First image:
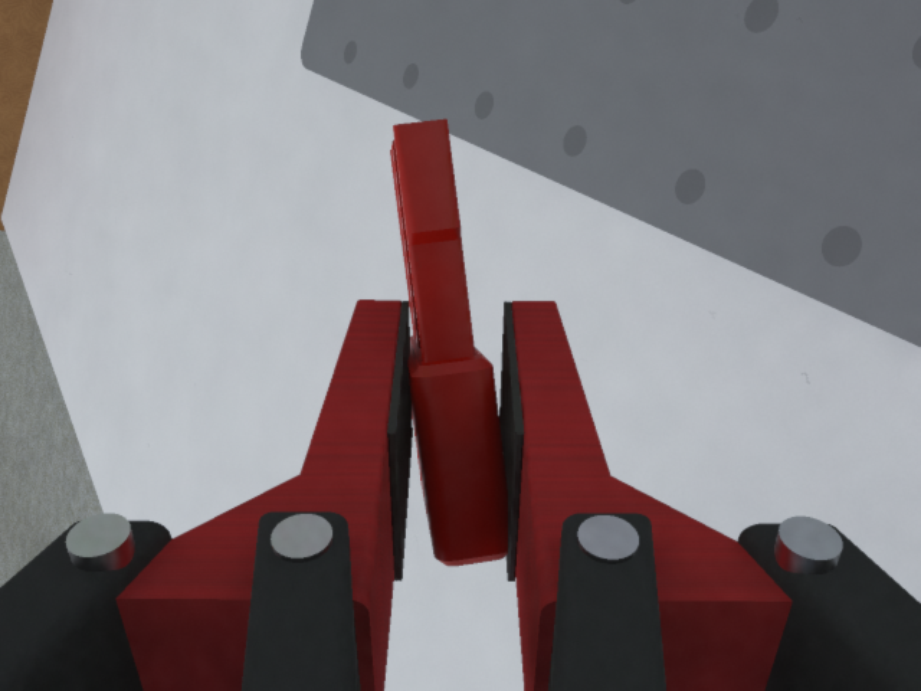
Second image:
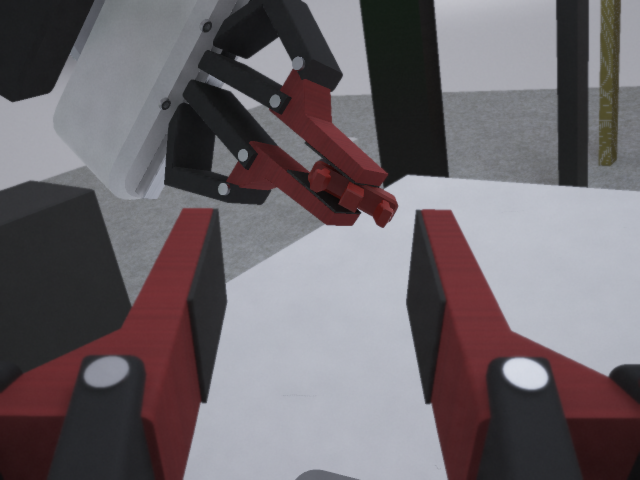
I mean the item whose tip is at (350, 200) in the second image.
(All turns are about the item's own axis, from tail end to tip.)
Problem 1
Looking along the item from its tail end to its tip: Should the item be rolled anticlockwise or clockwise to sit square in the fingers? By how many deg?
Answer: 5° anticlockwise
